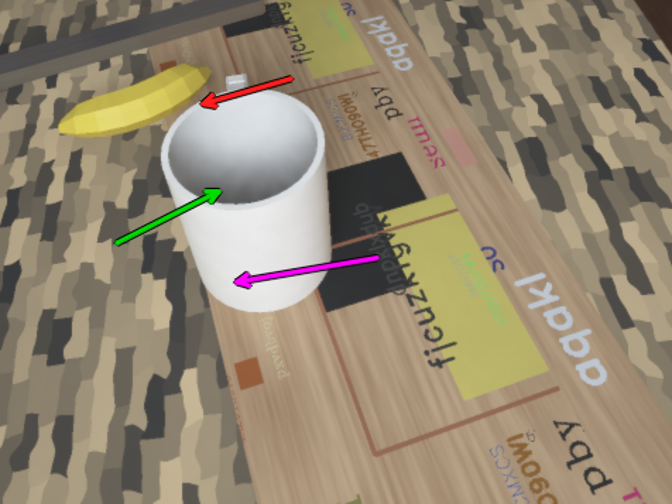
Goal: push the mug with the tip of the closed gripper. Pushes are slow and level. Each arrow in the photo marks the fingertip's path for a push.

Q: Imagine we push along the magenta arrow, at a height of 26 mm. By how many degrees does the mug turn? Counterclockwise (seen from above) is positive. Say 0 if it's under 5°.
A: -48
